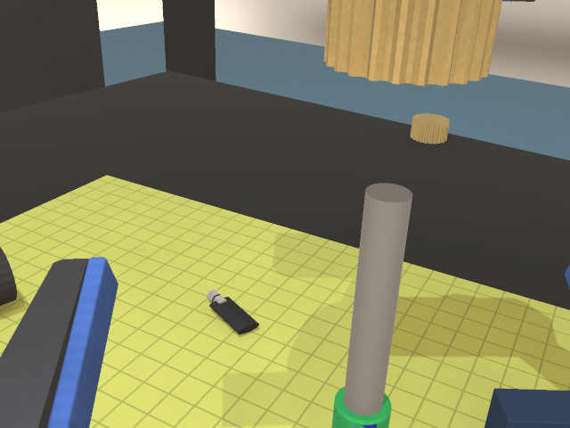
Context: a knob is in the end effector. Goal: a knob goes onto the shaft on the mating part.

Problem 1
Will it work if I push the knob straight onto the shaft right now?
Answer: Yes. It's lined up and straight, so guide it straight on.
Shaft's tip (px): (389, 192)
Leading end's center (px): (404, 64)
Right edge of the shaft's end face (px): (412, 195)
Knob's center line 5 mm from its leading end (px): (408, 33)
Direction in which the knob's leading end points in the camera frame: [-0.04, 0.89, 0.45]
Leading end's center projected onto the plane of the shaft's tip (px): (389, 192)
